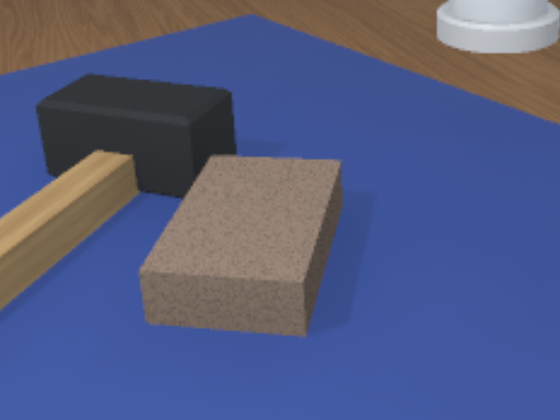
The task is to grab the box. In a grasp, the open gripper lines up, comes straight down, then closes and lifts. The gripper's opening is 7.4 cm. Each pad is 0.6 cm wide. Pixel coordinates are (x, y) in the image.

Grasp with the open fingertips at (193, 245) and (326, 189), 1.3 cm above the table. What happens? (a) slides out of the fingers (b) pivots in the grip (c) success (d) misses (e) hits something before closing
e
